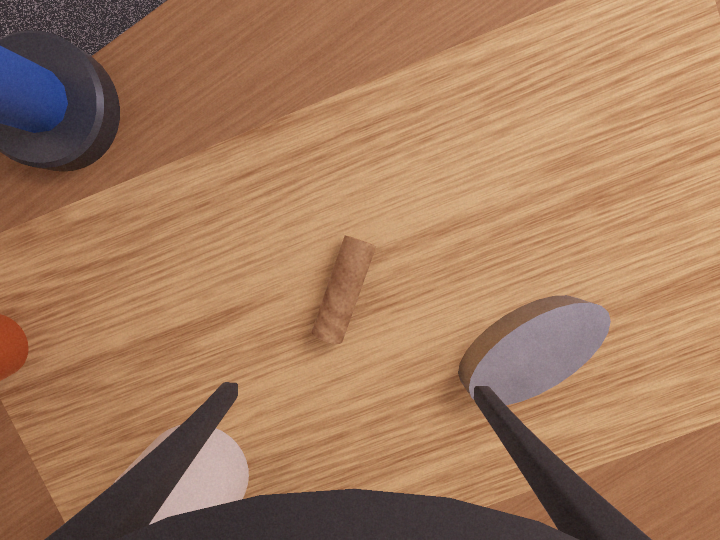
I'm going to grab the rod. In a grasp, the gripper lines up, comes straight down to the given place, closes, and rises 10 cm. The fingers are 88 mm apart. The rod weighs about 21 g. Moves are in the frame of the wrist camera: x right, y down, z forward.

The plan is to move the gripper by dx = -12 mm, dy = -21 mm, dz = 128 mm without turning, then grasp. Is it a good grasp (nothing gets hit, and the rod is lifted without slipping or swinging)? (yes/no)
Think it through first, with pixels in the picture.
Open fingertips: (278, 302) and (402, 304)
Their height above the table: 22 mm
Way in: clear.
The fingers overlap it by 2 mm from their tips.
They meet a corner or a slope.
That's too steep for friction to hold.
Answer: no
